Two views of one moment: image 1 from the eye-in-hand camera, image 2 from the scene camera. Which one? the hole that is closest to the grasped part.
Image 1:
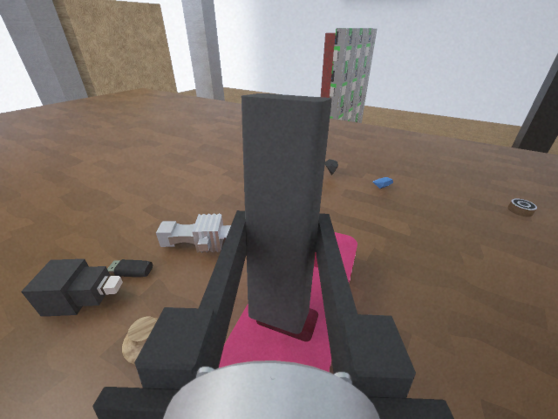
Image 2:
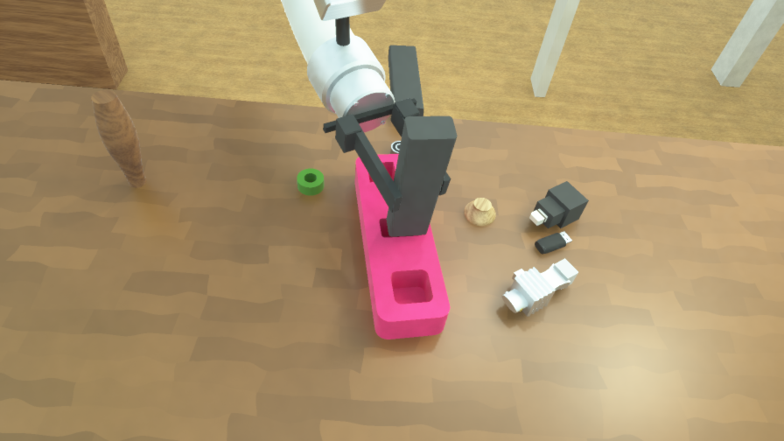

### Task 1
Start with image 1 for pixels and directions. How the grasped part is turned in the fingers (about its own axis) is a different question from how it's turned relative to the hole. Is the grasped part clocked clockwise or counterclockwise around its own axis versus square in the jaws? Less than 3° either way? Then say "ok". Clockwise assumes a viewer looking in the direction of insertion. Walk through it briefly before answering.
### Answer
Across its tip, its midline runs from (254, 304) to (305, 321)
Square in the fingers, that would run from (251, 311) to (306, 313)
So it's rolled about 20° clockwise
=> Clockwise
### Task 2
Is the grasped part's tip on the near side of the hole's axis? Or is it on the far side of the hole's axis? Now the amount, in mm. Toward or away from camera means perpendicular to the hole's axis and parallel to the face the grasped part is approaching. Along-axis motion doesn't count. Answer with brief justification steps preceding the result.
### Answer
Image 1: tip at (279, 312), hole at (287, 317)
Image 2: tip at (406, 225), hole at (399, 226)
Let g be the gap along the axis, d the offset away from image 1's camera, and s the offset to the right in image 1
s ≈ -6.2 mm
In image 1 it looks 3.0 mm out along the axis: 0.56 g + 0.83 d + 0.02 s = 3.0
In image 2 it looks 2.3 mm out along the axis: 0.64 g - 0.62 d - 0.45 s = 2.3
Solving: g = 1.7 mm, d = 2.6 mm
=> 2.6 mm to the far side
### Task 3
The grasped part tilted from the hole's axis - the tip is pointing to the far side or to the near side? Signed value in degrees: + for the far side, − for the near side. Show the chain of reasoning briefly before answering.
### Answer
Tip at (279, 312)
50 mm back along its center line: (281, 255)
If it were straight, that would be at (278, 262)
The difference has a component of 6.9 px to the far side
At about 1.15 px/mm, that's 6.9 / 1.15 = 6.0 mm
Its back end leans asin(6.0 / 50) = 7° that way, so its tip points to the near side
=> -7
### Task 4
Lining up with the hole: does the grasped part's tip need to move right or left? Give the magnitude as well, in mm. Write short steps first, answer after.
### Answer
Tip at (279, 312), hole at (287, 317)
Gap along the axis ≈ 1.8 mm
Pushed straight in, it lands at (279, 313)
Its miss has a component of 8.6 px left
Scale that way ≈ 1.4 px/mm
Offset = 8.6 / 1.4 = 6.1 mm
=> 6.1 mm right
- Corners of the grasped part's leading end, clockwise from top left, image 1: (261, 292), (310, 308), (300, 335), (246, 316)
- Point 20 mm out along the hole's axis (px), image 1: (288, 299)
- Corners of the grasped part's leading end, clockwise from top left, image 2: (385, 216), (423, 214), (427, 234), (389, 236)
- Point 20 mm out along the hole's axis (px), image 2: (401, 214)
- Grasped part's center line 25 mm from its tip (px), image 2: (410, 211)
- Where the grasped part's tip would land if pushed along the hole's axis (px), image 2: (406, 226)
